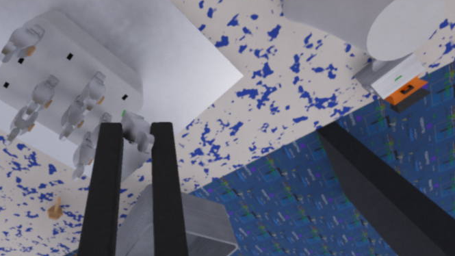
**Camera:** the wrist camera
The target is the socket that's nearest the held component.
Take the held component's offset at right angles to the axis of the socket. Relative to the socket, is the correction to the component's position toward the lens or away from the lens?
Away from the lens
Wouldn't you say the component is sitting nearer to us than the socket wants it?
Yes
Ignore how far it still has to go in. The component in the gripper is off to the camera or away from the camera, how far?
To the camera, 1.6 mm.
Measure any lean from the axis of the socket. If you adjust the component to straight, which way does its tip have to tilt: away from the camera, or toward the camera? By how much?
Toward the camera, 18 degrees
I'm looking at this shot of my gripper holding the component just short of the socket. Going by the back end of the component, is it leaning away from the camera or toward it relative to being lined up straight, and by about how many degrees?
Toward the camera, 18°
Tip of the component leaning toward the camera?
No
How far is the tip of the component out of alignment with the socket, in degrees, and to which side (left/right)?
11 degrees, left
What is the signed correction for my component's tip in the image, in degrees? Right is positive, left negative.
11°
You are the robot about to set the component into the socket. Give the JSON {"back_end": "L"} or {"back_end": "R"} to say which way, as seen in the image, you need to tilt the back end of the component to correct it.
{"back_end": "L"}
